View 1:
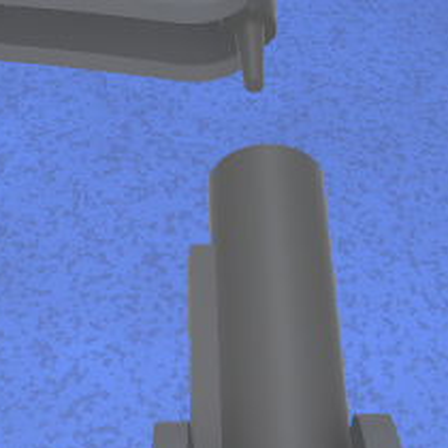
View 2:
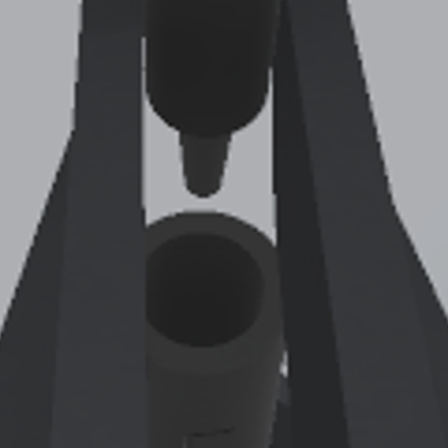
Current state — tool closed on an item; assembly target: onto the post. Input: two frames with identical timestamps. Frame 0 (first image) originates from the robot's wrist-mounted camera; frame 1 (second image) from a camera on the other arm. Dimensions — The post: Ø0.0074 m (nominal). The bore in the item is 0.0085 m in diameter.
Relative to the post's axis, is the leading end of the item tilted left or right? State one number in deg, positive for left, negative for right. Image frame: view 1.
0
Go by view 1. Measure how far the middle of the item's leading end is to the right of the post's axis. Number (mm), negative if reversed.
0.5
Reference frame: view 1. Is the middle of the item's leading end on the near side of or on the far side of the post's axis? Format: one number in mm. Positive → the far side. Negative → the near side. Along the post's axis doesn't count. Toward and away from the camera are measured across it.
-0.2
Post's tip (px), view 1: x=253, y=86
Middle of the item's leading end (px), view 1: x=265, y=180
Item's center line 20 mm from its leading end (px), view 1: x=276, y=336
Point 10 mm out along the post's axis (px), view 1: x=258, y=147
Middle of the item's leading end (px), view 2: x=200, y=289
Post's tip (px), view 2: x=203, y=181
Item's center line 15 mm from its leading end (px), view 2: x=195, y=379
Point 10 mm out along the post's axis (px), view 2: x=199, y=259
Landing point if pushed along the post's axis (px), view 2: x=206, y=174
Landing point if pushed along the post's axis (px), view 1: x=258, y=84
